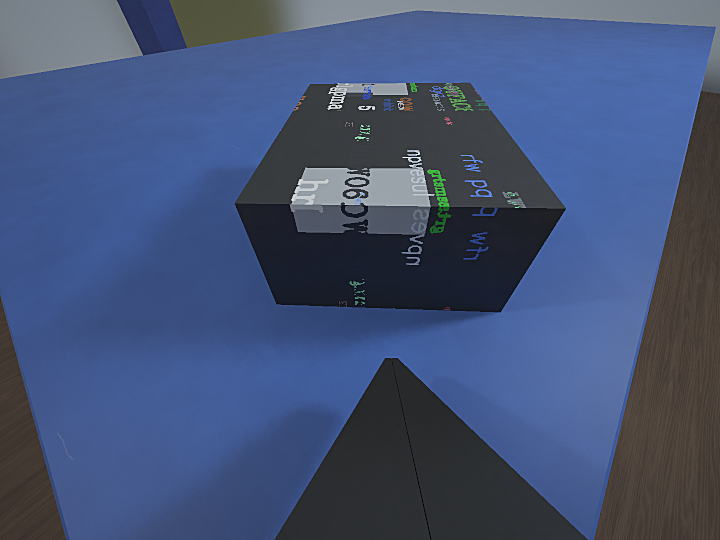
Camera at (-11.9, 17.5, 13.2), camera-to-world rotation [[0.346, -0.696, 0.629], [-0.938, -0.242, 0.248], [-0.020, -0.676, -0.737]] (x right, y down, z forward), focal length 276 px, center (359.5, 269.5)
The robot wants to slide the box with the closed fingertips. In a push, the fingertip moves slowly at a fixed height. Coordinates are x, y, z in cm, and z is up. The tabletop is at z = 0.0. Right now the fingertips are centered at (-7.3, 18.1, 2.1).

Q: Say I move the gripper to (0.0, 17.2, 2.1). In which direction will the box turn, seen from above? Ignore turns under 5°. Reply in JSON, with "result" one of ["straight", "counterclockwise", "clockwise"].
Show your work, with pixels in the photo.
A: The push goes from (390, 372) to (442, 257).
In the photo, it goes mostly up.
The center of mass is at (387, 177). Projected to the push's height, it's at (386, 194).
The push's line passes right of the center of mass.
Pushing up, right of the center of mass, turns it counterclockwise.
Answer: {"result": "counterclockwise"}
